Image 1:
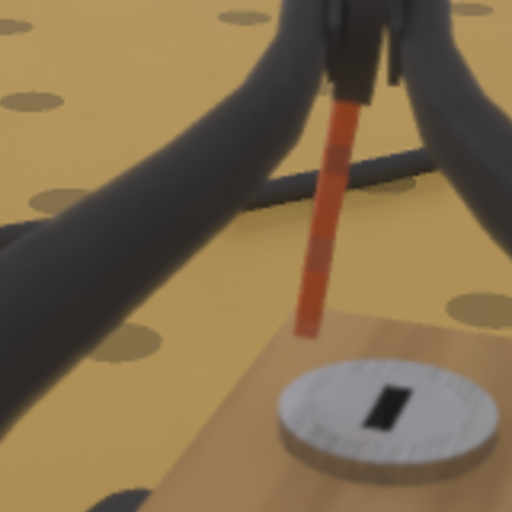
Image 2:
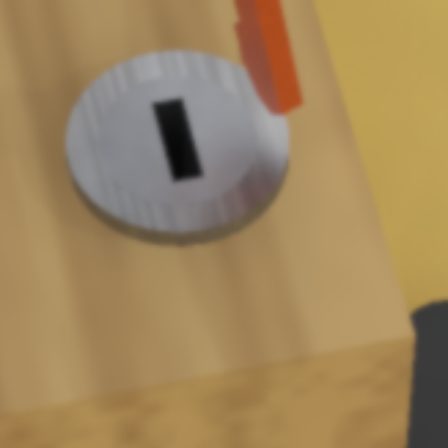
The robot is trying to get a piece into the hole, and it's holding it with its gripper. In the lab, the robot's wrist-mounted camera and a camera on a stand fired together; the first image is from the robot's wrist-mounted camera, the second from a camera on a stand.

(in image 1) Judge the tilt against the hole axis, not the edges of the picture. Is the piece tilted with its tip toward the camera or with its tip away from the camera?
It's tilted 4.5° with its tip away from the camera.
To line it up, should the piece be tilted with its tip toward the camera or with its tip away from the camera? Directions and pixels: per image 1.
Tilt it 4.5° with its tip toward the camera.
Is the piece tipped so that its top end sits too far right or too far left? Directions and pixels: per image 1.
right
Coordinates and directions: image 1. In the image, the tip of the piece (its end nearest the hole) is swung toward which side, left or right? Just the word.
left
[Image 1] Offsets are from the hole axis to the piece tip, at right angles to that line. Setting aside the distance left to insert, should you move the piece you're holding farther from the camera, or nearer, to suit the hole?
Nearer
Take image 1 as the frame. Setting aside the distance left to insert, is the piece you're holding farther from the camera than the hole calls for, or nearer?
Farther
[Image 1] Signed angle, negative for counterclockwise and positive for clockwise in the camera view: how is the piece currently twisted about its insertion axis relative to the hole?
-15.4°
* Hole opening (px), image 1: [388, 408]
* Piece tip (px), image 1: [305, 331]
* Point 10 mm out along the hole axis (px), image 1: [392, 306]
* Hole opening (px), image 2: [177, 139]
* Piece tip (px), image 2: [275, 99]
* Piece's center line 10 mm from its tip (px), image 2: [258, 28]
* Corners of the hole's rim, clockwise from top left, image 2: [151, 103], [182, 97], [204, 177], [172, 182]
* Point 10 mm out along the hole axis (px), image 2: [175, 71]
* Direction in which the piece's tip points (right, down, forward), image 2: [0.11, 0.47, 0.88]
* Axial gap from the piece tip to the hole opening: 5.5 mm
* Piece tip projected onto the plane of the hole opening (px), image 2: [274, 136]
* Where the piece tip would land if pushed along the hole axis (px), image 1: [303, 386]
